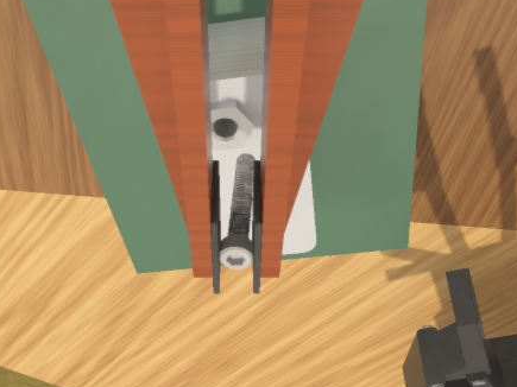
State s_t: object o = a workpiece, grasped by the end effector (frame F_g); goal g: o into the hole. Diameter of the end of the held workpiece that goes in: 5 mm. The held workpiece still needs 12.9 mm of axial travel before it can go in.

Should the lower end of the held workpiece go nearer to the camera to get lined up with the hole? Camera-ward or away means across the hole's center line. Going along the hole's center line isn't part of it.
No

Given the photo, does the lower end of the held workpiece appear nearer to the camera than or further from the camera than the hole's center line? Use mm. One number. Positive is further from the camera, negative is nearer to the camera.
-1

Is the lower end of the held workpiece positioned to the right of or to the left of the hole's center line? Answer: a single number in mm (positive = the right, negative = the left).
+5

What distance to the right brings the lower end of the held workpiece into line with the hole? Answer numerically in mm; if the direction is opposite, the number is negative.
-5

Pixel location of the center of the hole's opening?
x=225, y=129

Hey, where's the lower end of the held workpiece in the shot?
x=246, y=160

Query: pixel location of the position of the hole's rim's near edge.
x=225, y=119

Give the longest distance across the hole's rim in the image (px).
24 px

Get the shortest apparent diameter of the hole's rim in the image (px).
19 px

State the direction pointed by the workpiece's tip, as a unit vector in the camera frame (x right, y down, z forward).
[0.08, -0.76, 0.64]

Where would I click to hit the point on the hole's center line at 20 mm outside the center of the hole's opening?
x=224, y=181

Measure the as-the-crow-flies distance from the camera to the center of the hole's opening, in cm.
18.0 cm

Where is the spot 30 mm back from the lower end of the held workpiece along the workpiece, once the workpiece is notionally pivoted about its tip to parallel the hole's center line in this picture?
x=247, y=249

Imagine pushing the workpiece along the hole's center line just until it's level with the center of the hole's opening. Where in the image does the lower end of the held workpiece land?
x=245, y=127
